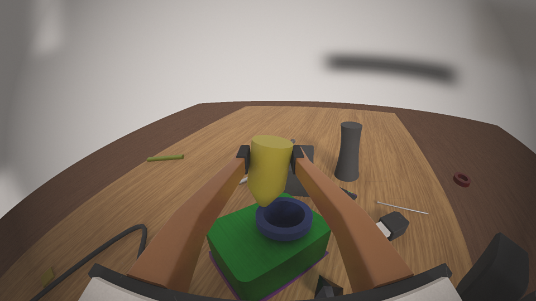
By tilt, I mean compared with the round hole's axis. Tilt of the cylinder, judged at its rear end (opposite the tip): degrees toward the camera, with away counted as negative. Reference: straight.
-2°
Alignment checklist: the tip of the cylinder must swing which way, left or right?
right
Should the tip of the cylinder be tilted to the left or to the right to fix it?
The tip should be tilted to the right.
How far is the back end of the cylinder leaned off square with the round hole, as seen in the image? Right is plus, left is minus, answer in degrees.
8°
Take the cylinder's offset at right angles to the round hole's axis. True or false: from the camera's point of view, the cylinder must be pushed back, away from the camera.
False
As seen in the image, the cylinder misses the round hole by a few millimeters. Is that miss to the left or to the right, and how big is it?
To the left, 17 mm
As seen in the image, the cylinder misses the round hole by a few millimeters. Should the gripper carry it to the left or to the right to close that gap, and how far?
To the right, 17 mm
